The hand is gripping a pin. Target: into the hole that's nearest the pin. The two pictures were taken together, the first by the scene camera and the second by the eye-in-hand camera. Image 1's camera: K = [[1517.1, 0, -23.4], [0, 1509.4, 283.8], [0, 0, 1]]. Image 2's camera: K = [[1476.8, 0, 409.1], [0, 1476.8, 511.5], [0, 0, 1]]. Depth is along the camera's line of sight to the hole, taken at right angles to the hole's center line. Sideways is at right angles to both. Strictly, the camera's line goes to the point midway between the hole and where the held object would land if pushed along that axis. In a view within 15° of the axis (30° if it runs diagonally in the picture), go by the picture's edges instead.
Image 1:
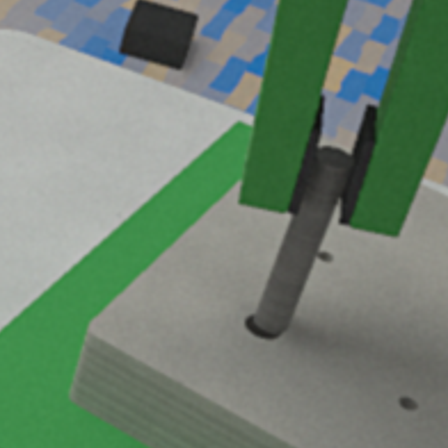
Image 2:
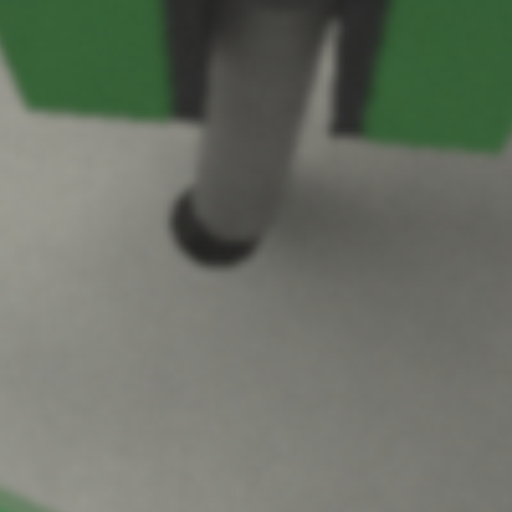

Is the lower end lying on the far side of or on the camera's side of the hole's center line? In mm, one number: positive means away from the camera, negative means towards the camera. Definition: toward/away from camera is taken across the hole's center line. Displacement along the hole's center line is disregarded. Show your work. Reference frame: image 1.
Image 1: lower end at (271, 321), hole at (263, 326)
Image 2: lower end at (236, 199), hole at (217, 223)
Let g be the gap along the axis, d the offset away from image 1's camera, and s the offset to the right in image 1
s ≈ 1.1 mm
In image 1 it looks 1.6 mm out along the axis: 0.79 g + 0.61 d = 1.6
In image 2 it looks 2.3 mm out along the axis: 0.32 g + 0.94 d - 0.06 s = 2.3
Solving: g = 0.1 mm, d = 2.5 mm
Final answer: 2.5
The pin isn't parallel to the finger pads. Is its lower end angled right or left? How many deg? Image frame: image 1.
4° left
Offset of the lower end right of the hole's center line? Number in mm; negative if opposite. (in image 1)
1.1
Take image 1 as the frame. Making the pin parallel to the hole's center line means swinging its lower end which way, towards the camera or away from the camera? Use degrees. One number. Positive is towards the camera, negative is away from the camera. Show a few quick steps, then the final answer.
If it were straight, the pin would be seen about 53° from end-on
It's seen about 53° from end-on
Its top leans 53 - 53 = 0°
Final answer: 0
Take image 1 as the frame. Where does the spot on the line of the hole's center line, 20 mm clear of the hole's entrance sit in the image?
(292, 251)
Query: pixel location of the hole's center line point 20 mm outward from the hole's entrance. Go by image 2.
(232, 133)
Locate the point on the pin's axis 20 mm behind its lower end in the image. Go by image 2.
(255, 104)
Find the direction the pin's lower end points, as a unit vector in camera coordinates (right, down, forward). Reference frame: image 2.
[-0.18, 0.13, 0.97]
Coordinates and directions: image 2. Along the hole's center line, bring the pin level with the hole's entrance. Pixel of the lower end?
(236, 199)
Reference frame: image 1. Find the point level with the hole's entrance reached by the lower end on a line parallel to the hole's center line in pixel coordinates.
(271, 321)
